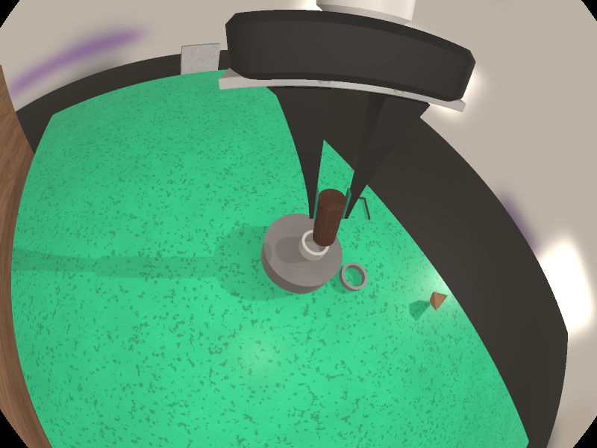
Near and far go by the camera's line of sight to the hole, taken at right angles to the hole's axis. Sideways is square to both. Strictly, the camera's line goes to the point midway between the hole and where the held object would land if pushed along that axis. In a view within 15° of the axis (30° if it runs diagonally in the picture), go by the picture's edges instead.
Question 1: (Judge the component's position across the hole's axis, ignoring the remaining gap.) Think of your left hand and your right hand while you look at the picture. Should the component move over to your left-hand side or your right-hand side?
It should move over to the left-hand side.

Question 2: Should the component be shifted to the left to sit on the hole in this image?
Yes

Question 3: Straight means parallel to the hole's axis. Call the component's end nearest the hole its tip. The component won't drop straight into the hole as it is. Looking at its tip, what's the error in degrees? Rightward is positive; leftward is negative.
+12°
